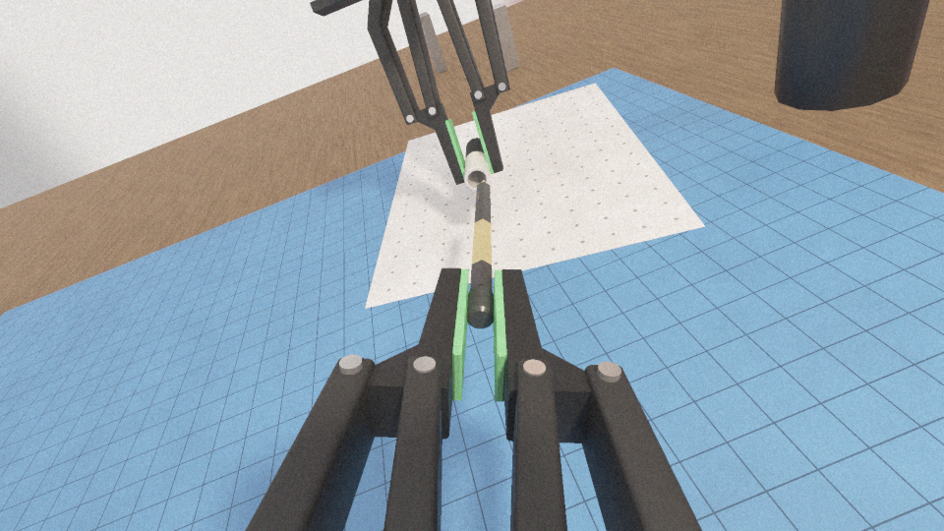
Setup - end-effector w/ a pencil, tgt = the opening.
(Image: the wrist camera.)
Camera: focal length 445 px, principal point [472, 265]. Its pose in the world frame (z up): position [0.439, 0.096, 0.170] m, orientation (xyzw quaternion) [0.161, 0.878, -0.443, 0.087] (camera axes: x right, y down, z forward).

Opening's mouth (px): [477, 179]
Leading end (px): [483, 180]
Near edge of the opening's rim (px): [476, 170]
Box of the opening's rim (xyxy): [467, 170, 486, 188]
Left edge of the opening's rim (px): [467, 180]
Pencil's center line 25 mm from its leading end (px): [483, 195]
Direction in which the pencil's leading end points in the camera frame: [0.03, -0.46, 0.89]
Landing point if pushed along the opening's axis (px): [482, 163]
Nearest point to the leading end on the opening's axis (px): [477, 198]
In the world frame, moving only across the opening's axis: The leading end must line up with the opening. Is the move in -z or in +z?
-z
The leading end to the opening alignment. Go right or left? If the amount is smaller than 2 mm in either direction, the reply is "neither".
Left
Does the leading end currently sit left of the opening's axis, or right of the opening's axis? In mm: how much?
3.7 mm right
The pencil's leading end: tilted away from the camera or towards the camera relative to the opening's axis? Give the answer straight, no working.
Away
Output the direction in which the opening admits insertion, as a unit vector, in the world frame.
[-0.18, -0.98, -0.12]
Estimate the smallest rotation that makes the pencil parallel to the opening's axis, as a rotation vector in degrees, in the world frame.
[-4, 1, 0]
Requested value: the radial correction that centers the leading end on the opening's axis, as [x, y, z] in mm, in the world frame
[6.4, -0.1, -8.7]
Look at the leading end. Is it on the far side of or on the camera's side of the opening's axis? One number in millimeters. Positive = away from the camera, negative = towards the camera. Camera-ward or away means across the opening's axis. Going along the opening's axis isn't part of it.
-10.1
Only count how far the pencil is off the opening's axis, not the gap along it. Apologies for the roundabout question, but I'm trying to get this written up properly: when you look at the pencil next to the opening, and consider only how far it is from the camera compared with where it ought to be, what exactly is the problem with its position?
It's too close to the camera
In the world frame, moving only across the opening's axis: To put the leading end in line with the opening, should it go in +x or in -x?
+x
